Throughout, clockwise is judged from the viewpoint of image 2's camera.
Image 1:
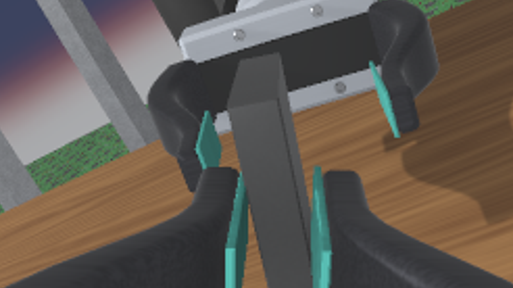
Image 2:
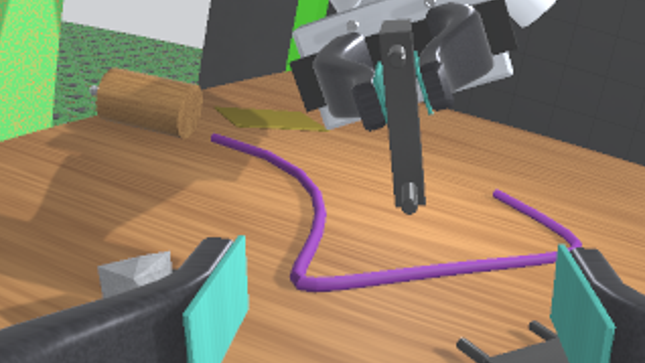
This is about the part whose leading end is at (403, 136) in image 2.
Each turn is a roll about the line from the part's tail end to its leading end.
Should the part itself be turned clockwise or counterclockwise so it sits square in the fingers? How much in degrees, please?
Counterclockwise, 13°
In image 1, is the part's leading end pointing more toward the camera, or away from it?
Away
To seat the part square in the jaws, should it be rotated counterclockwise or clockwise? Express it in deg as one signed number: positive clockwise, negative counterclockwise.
-13
